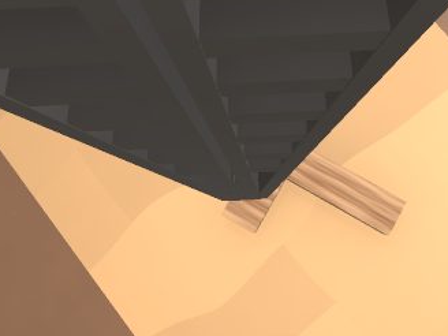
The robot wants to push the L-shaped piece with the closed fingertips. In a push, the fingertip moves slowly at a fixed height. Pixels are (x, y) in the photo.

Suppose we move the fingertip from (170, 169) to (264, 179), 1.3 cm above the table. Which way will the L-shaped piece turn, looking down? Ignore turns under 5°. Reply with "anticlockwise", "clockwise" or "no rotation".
no rotation
